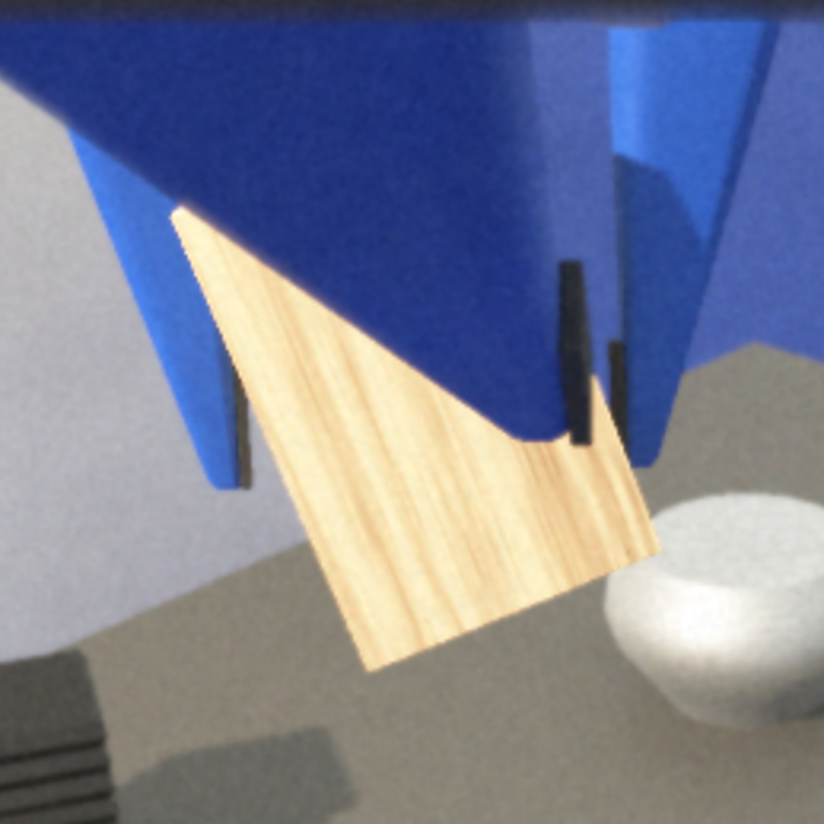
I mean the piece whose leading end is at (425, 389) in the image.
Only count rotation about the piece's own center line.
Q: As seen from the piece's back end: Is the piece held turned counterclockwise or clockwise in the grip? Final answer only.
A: Clockwise
